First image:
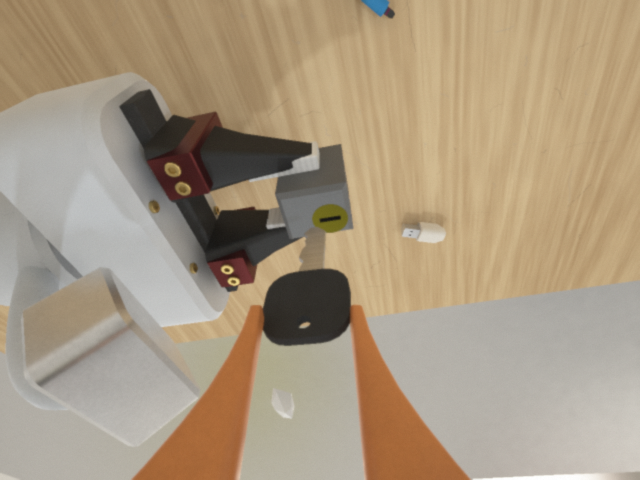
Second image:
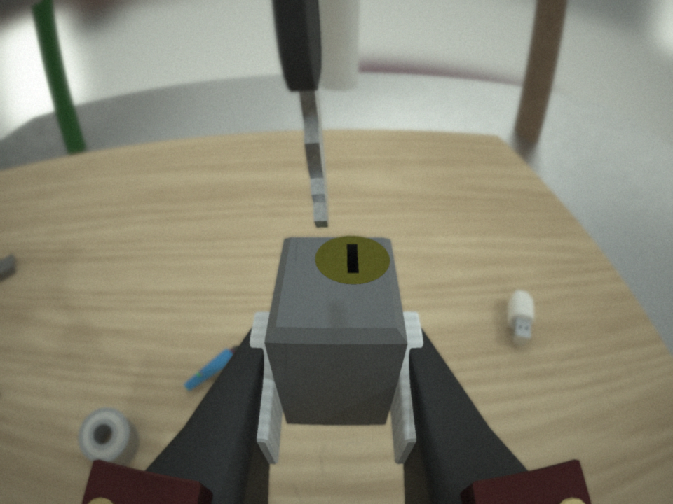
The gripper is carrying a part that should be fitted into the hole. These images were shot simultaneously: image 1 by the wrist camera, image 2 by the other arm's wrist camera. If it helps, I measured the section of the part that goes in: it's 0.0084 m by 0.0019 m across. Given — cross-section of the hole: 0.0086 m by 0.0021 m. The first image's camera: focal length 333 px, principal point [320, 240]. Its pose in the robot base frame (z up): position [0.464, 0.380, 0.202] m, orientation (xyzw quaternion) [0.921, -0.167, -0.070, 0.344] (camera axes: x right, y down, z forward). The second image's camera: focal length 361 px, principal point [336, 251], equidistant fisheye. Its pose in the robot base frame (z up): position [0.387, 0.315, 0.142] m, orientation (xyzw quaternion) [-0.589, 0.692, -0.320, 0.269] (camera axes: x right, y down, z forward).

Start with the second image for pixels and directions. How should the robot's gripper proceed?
Swing the part's rear end 3° right and 2° to the far side, pivoting on its tip. Move the part 5 mm right and 5 mm to the far side. Then guide it straight in.
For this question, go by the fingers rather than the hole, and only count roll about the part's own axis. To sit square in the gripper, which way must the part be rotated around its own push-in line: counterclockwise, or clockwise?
It must be rotated clockwise, by 12 degrees.
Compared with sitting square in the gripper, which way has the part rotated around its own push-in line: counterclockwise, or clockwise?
It has rotated counterclockwise, by 12 degrees.
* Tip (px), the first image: [314, 229]
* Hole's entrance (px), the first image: [330, 218]
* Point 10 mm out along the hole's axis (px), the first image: [330, 235]
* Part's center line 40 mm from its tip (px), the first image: [305, 317]
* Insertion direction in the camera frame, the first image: [-0.01, -0.65, 0.76]
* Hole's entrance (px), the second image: [352, 258]
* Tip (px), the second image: [322, 222]
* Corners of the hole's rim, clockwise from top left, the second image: [346, 244], [357, 244], [358, 273], [347, 273]
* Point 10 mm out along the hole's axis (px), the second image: [354, 214]
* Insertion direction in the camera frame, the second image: [0.00, 0.77, 0.63]
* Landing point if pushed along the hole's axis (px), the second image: [324, 276]
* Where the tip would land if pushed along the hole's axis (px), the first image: [314, 210]
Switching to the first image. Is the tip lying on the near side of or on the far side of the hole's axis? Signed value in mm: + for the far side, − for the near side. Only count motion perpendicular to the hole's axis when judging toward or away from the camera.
-4
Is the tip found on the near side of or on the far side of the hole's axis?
Near side
